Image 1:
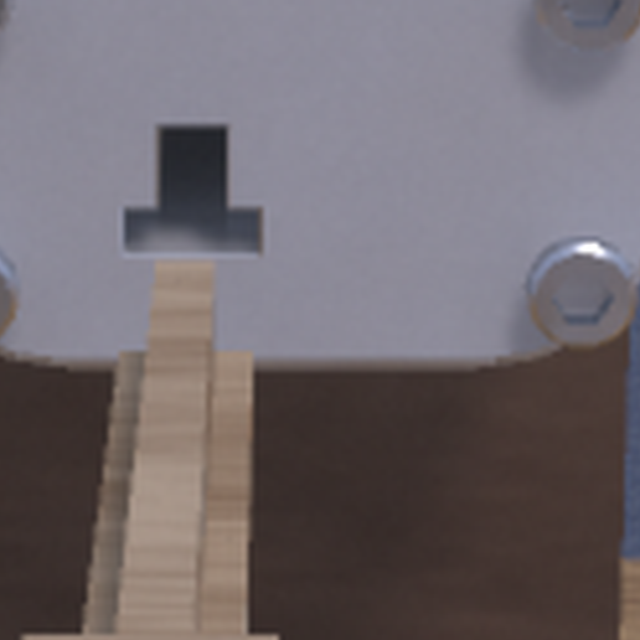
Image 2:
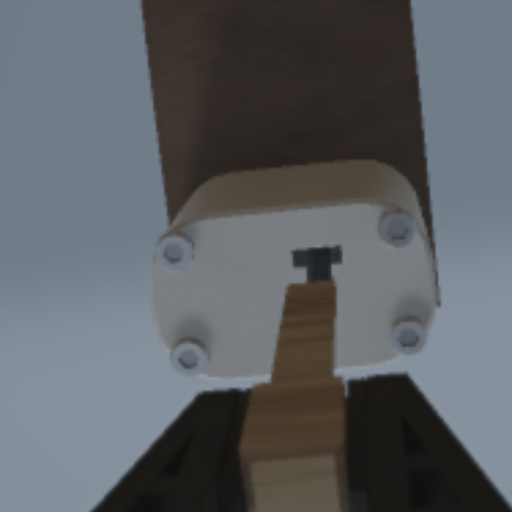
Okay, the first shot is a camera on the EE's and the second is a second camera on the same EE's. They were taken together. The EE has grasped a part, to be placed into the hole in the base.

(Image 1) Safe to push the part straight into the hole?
Yes. It's lined up and straight, so guide it straight in.
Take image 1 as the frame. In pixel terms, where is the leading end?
x=186, y=323
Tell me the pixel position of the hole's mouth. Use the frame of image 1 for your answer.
x=191, y=191
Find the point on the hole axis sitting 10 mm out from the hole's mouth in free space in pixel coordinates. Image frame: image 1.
x=187, y=247
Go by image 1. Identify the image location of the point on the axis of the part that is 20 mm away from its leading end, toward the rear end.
x=174, y=470
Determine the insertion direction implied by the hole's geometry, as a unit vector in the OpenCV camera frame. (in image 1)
[0.00, -0.27, 0.96]
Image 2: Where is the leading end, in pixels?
x=313, y=305
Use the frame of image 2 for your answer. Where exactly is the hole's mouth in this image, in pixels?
x=318, y=271
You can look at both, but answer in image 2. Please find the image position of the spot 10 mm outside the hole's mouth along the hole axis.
x=317, y=287
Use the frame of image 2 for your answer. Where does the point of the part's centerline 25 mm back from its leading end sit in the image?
x=309, y=357
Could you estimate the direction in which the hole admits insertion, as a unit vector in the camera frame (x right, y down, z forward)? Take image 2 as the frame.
[0.01, -0.15, 0.99]
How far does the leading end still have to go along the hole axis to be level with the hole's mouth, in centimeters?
2.1 cm
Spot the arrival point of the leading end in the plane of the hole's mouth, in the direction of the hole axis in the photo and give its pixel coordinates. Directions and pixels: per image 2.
x=317, y=270
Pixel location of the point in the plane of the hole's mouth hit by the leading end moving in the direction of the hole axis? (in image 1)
x=194, y=196
